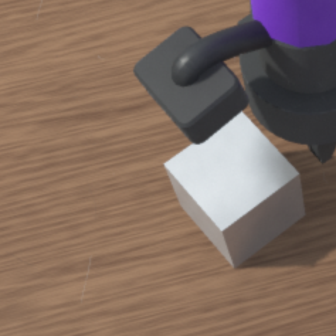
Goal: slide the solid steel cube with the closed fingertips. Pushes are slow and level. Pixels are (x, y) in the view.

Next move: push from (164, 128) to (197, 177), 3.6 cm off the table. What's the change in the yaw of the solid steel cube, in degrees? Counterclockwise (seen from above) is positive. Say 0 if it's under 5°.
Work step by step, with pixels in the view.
In the view, it goes mostly down.
The center of mass is at (237, 190). Projected to the push's height, it's at (235, 184).
The push's line passes left of the center of mass.
Pushing down, left of the center of mass, turns it counterclockwise.
Answer: 10
